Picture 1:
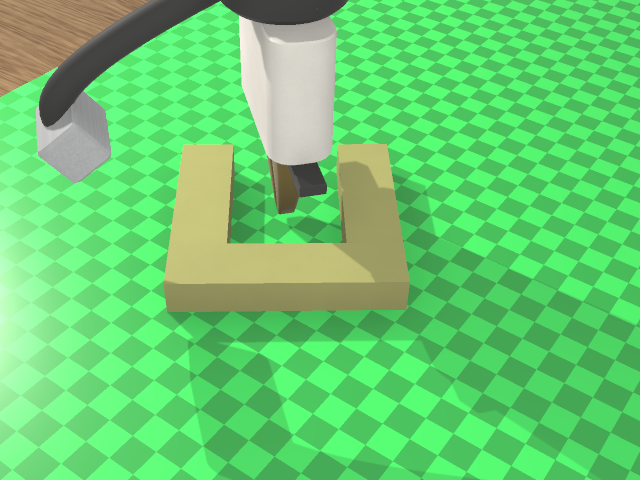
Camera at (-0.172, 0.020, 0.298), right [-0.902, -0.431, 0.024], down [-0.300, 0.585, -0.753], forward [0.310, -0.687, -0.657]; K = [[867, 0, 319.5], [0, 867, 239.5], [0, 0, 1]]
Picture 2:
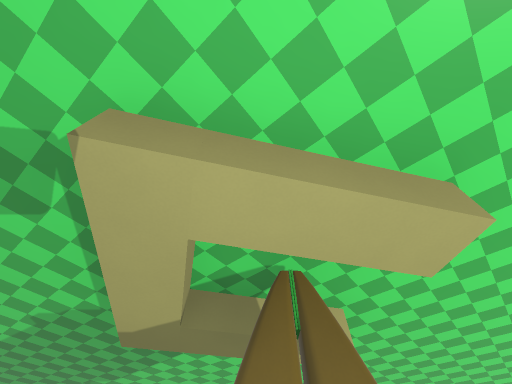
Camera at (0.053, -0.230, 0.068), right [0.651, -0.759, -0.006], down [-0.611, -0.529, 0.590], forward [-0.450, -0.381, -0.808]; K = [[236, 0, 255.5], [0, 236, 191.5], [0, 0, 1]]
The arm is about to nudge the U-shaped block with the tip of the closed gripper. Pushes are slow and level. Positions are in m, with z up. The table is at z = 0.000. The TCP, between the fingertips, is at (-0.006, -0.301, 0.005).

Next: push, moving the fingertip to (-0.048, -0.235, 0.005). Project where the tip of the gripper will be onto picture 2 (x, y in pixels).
(105, 258)

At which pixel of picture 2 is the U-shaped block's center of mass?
(236, 277)

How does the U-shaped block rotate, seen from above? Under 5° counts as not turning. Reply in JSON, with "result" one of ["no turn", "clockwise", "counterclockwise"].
{"result": "no turn"}

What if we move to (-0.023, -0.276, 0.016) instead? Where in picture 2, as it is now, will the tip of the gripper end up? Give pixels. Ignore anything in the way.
(217, 292)

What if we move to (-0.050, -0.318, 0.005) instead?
(254, 322)

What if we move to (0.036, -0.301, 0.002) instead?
(369, 216)
